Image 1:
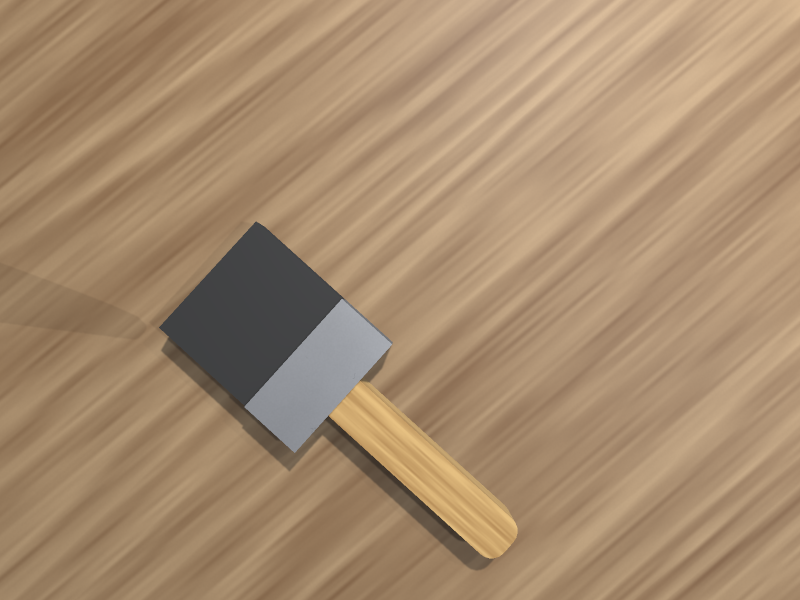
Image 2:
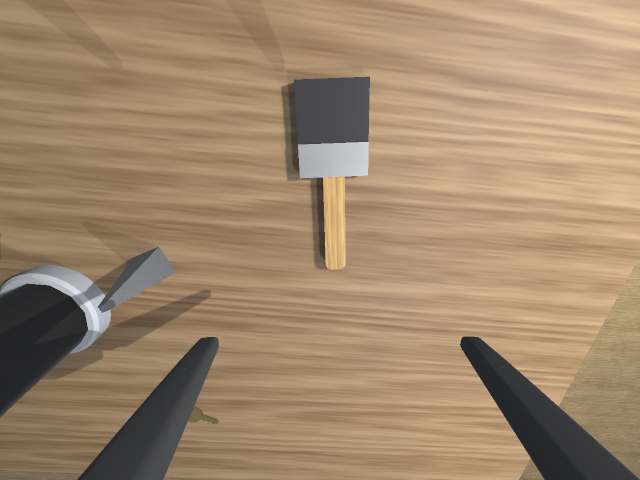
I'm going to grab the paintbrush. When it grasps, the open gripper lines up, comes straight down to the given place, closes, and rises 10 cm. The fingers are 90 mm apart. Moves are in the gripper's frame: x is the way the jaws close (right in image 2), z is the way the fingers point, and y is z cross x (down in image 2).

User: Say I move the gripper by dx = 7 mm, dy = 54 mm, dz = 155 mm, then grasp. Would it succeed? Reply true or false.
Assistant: false

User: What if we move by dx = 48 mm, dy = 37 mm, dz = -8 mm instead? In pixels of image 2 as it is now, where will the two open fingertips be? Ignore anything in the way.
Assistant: [346, 431] and [571, 429]

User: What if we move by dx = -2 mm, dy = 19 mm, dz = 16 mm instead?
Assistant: [231, 352] and [432, 351]

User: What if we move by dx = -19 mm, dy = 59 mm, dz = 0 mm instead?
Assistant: [189, 451] and [393, 448]
